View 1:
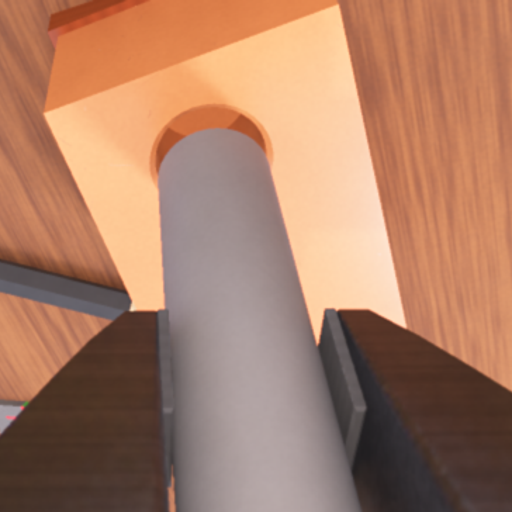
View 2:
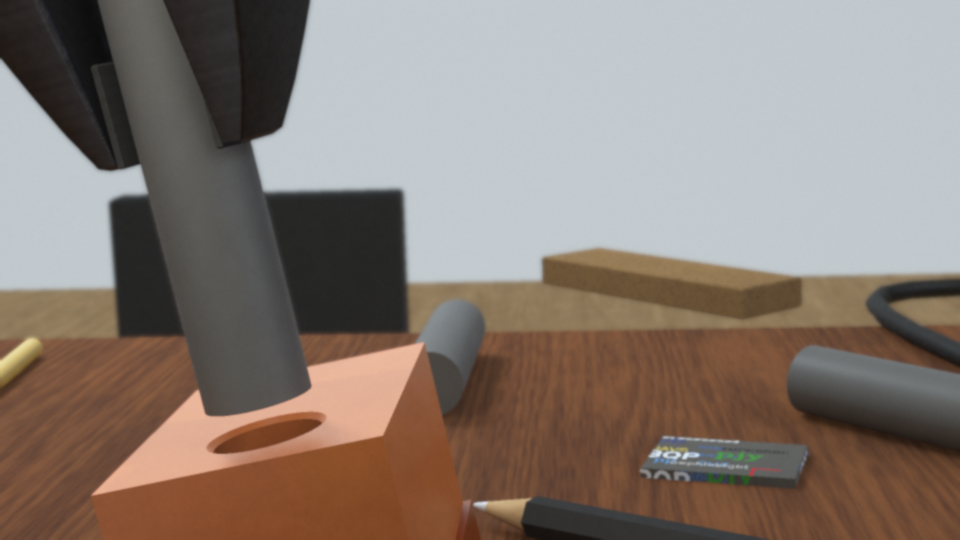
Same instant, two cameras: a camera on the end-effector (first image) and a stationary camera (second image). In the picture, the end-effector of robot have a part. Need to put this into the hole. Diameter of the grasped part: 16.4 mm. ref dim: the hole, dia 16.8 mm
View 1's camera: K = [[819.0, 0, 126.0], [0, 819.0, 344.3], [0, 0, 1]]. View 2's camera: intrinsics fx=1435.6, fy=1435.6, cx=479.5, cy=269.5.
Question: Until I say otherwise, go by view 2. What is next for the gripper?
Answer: It's lined up and straight, so push it straight in.
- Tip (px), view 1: (213, 180)
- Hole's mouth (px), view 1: (211, 162)
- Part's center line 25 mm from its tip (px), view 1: (230, 283)
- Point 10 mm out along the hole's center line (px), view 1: (216, 196)
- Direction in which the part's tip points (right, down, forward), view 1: [0.00, -0.66, 0.76]
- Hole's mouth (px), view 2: (266, 432)
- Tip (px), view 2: (258, 398)
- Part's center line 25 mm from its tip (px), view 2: (217, 237)
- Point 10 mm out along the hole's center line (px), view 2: (250, 369)
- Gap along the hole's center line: 5 mm
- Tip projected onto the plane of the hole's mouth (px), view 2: (267, 431)
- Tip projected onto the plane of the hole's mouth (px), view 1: (211, 163)
